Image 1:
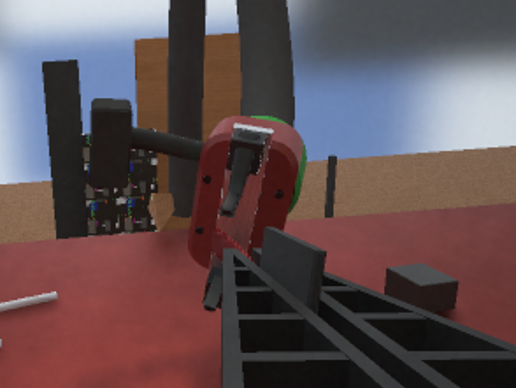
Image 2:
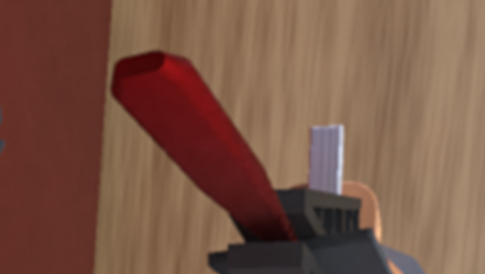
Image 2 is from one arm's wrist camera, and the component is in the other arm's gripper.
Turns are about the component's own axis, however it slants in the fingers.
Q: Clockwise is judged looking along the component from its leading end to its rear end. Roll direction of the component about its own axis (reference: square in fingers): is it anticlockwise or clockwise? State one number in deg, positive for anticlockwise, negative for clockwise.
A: 7

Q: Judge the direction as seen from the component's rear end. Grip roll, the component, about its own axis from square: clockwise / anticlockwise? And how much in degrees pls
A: Clockwise, 7 deg
